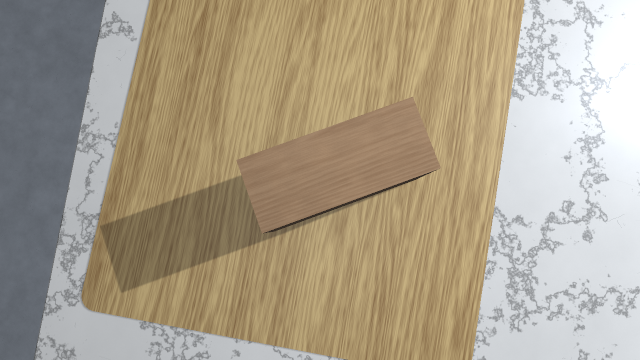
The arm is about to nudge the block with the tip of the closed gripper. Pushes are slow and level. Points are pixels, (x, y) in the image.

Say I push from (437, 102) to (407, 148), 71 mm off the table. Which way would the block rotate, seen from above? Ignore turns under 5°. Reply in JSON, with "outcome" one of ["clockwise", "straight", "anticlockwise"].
{"outcome": "clockwise"}
